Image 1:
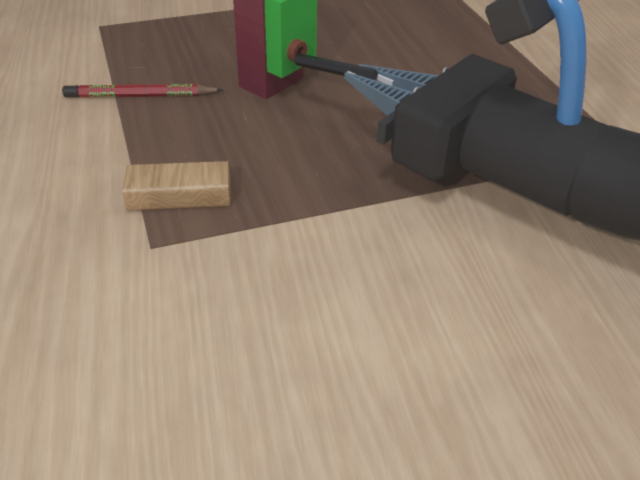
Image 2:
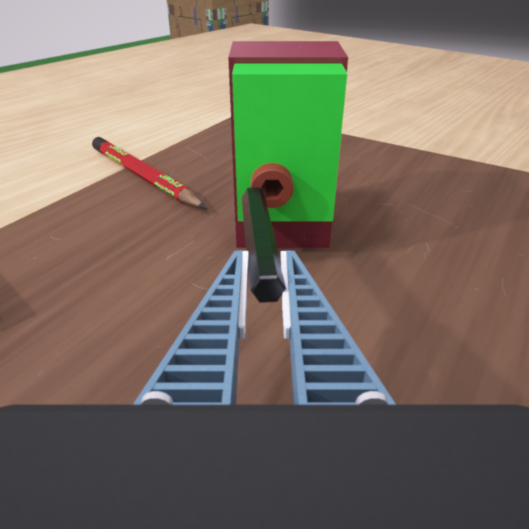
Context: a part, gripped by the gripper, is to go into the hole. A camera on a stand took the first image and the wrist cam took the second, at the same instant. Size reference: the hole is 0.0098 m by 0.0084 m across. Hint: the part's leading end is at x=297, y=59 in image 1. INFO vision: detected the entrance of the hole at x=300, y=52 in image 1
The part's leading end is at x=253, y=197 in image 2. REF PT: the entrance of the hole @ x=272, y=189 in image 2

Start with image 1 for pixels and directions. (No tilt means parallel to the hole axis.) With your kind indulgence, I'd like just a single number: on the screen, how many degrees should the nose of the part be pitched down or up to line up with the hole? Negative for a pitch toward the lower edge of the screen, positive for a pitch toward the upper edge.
+9°
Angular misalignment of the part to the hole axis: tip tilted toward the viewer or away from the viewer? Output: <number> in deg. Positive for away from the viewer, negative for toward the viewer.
0
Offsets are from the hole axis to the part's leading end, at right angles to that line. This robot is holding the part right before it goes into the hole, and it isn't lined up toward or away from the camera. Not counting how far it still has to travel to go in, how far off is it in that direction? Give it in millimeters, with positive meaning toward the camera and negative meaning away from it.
+5.0 mm
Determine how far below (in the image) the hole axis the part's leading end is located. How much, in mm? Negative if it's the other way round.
5.4
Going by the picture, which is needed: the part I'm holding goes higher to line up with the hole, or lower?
higher
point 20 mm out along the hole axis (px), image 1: x=321, y=61
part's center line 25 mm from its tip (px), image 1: x=324, y=65
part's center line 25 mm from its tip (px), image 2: x=257, y=223
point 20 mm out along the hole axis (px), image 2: x=272, y=215
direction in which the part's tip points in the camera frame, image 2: [-0.08, -0.48, 0.87]
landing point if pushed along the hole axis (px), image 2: x=253, y=193
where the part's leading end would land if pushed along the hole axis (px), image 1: x=294, y=57
